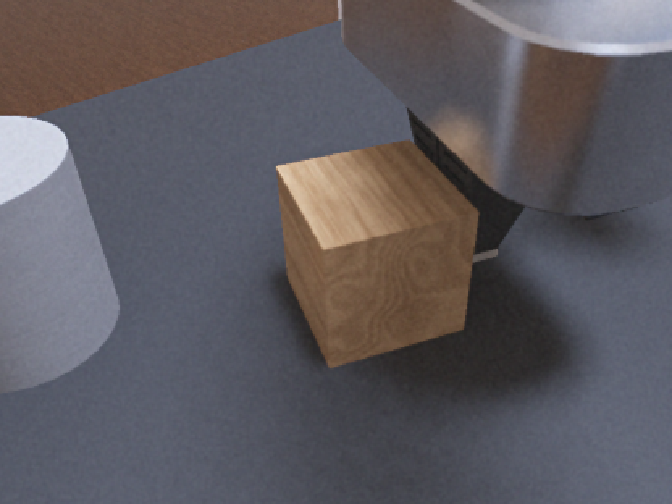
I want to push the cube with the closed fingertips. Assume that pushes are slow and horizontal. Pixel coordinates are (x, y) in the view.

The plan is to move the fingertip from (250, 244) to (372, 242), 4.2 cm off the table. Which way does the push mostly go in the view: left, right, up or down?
right

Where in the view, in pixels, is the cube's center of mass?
(371, 248)

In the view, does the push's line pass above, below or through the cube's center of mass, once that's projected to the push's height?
Below it

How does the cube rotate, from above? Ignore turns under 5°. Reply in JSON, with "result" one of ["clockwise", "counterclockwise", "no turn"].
{"result": "counterclockwise"}
